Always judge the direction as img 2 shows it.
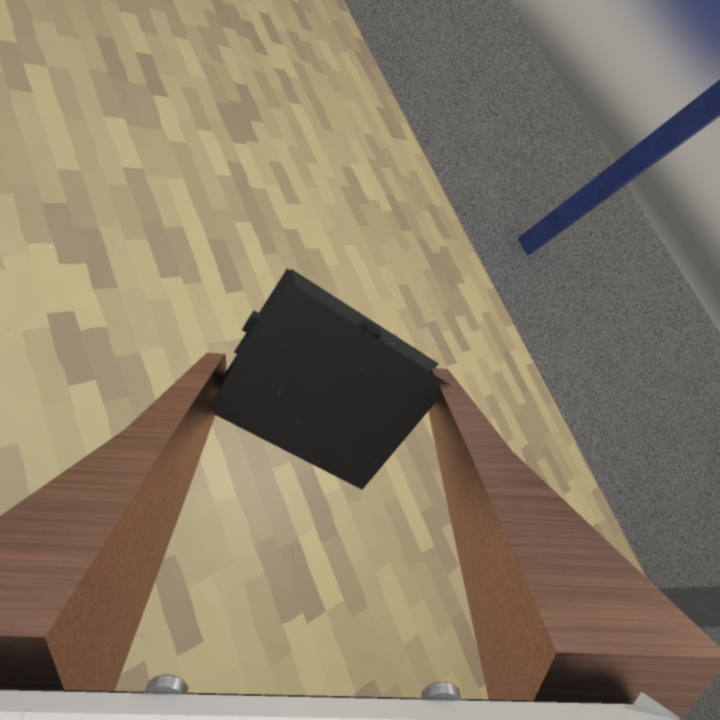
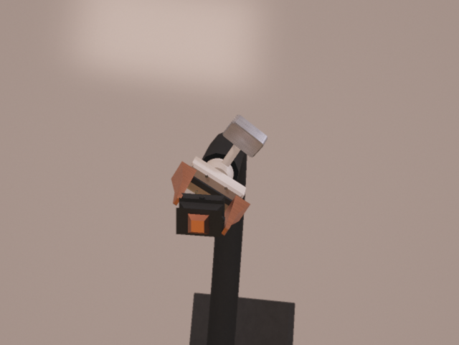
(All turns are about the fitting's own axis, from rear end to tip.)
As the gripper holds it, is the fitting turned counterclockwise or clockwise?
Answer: Counterclockwise
